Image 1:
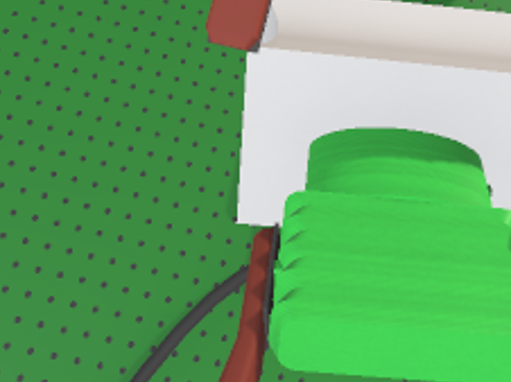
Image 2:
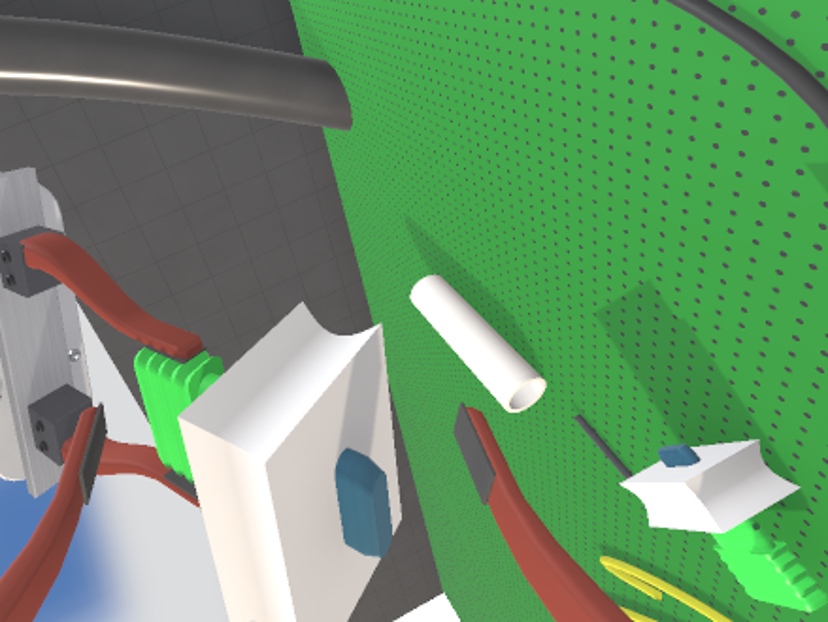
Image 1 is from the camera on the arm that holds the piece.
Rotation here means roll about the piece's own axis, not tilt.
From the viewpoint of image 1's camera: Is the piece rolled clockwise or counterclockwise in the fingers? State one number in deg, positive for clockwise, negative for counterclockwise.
+7
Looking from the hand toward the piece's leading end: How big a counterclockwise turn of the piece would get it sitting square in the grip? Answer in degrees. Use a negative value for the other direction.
+7
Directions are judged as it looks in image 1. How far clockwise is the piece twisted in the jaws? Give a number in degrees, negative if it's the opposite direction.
+7
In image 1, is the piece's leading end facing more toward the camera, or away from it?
Away
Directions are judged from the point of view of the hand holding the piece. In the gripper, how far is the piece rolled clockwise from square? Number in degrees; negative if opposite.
+7
